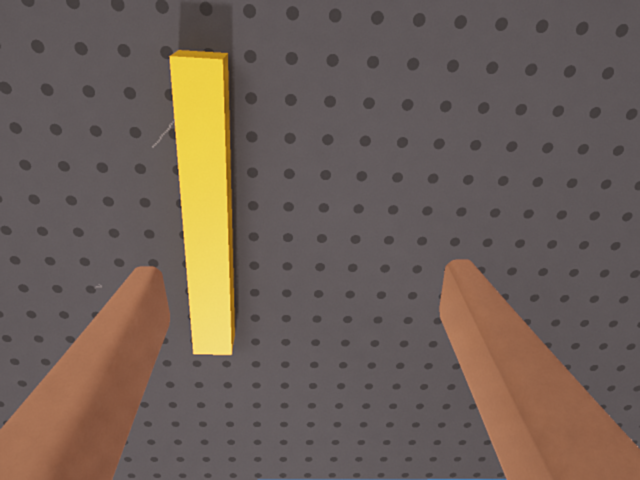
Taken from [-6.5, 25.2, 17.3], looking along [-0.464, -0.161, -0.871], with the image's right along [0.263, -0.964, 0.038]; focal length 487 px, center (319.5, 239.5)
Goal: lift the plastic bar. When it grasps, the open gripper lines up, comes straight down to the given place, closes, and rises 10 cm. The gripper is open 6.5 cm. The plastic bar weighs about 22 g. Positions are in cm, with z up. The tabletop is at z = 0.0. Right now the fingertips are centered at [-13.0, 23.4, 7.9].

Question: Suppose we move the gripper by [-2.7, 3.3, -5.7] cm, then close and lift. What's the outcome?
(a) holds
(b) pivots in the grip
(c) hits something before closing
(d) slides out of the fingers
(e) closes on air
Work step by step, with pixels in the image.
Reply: Open fingertips: [99, 243] and [285, 239]
Their height above the table: 2.2 cm
Way in: clear.
Between the pads: nothing. They close 0.9 cm short of it.
Answer: e
